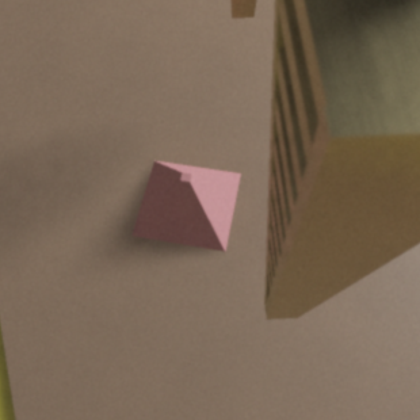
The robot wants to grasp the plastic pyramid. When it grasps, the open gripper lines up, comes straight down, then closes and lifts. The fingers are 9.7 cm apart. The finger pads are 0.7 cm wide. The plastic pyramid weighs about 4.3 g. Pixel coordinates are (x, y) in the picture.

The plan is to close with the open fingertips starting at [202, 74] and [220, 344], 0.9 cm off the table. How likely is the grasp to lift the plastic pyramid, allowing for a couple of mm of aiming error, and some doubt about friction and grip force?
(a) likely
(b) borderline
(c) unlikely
c
